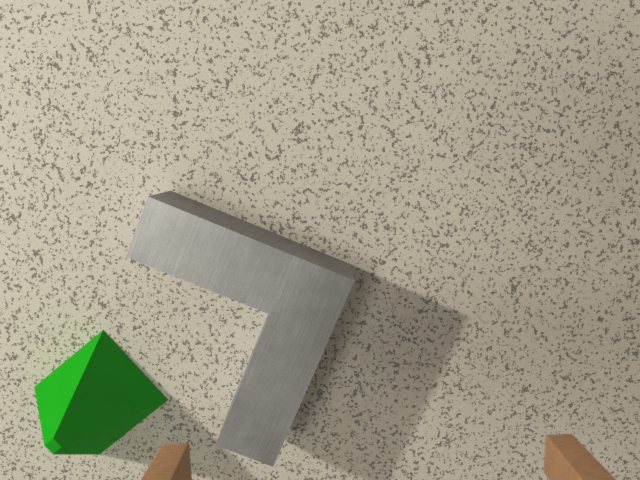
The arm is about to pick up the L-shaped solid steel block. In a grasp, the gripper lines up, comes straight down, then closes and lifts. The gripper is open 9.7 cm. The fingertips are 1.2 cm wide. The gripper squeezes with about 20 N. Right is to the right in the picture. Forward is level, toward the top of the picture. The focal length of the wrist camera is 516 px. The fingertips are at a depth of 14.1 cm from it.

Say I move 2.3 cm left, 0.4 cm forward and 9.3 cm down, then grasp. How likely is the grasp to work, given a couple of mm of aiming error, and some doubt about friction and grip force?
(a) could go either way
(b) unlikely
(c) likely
b

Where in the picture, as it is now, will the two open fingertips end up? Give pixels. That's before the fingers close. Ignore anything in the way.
[191, 332] and [405, 326]

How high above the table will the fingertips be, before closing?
3.9 cm

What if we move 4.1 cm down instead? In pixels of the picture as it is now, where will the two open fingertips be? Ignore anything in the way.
[219, 393] and [494, 386]

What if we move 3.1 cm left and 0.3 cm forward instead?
[78, 452] and [432, 444]
